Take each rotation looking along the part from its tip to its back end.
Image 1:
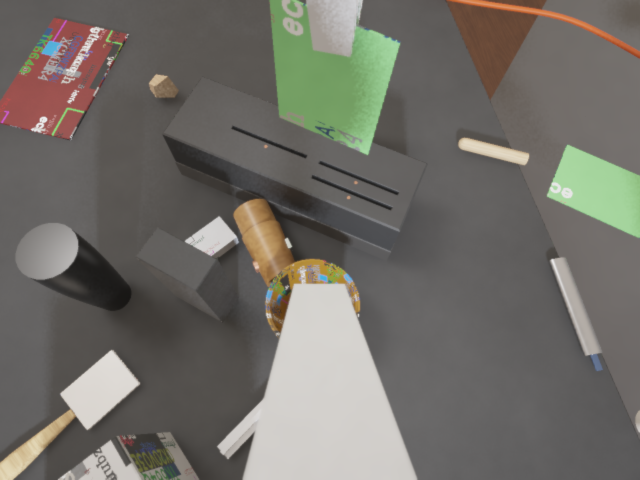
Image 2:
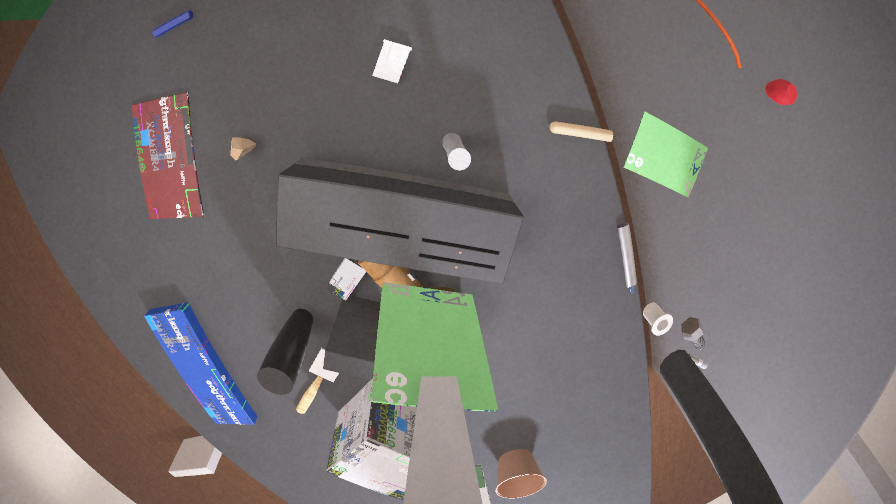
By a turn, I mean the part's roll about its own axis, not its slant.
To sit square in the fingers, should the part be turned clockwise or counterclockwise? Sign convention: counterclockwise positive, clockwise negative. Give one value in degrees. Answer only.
-11
